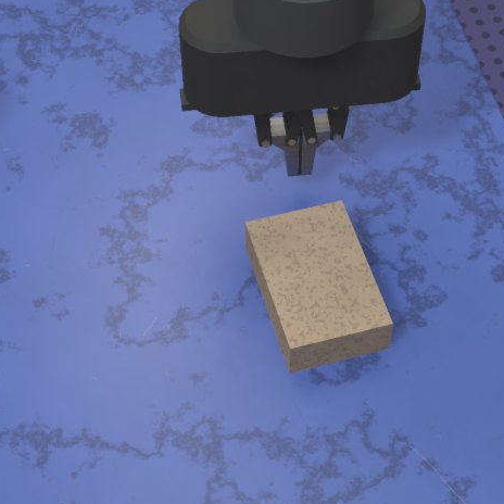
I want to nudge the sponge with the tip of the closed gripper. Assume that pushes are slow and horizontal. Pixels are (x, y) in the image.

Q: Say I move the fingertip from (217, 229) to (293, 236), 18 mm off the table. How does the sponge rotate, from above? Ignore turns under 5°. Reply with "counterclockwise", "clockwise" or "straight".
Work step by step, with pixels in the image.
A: In the image, it goes mostly right.
The center of mass is at (316, 284). Projected to the push's height, it's at (316, 279).
The push's line passes above the center of mass.
Pushing right, above the center of mass, turns it clockwise.
Answer: clockwise
